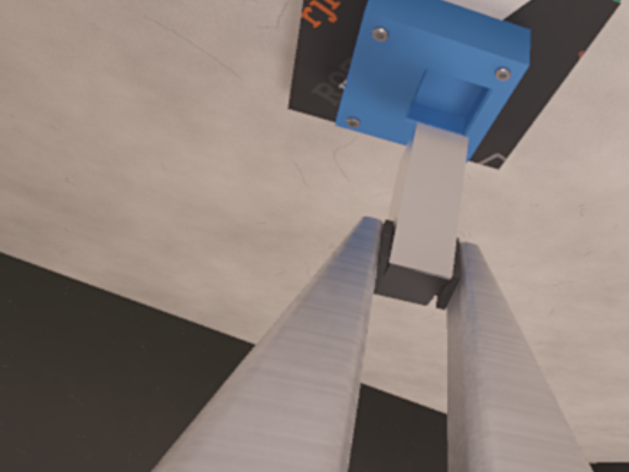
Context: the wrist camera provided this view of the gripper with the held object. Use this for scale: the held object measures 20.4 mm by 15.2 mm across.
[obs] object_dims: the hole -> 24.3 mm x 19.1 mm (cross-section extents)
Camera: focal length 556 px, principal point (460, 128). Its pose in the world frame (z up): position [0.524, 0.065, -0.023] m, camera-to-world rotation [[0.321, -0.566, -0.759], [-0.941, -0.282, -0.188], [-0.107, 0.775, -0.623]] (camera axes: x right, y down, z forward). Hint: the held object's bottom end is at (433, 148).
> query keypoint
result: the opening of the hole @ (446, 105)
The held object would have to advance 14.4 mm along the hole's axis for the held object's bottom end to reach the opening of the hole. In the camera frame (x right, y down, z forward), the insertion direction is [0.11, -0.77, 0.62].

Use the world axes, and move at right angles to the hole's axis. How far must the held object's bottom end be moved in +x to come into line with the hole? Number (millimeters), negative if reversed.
3.6
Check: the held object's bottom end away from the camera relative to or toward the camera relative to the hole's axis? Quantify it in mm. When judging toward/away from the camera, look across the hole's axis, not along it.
away, 3.3 mm
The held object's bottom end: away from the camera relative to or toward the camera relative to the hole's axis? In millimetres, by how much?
away, 3.3 mm
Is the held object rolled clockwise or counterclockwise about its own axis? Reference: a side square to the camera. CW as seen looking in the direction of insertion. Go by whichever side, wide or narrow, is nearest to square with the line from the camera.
clockwise
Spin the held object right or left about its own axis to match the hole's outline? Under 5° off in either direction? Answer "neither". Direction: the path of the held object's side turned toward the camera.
neither
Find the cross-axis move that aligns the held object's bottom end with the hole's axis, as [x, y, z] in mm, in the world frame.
[3.6, -1.1, 0.0]
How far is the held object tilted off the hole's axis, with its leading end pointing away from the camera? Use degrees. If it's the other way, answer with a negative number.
0
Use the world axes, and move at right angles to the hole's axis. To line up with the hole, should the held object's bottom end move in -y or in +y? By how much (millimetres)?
-y, 1.1 mm
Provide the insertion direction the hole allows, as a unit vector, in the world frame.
[0.00, 0.00, -1.00]
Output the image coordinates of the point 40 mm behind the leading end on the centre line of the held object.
(411, 276)
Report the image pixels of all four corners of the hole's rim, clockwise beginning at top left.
(427, 70), (489, 90), (462, 136), (406, 119)
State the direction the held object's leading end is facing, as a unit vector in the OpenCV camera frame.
[0.10, -0.78, 0.62]
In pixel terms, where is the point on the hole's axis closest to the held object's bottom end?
(440, 143)
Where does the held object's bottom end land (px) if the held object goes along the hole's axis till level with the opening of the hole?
(439, 111)
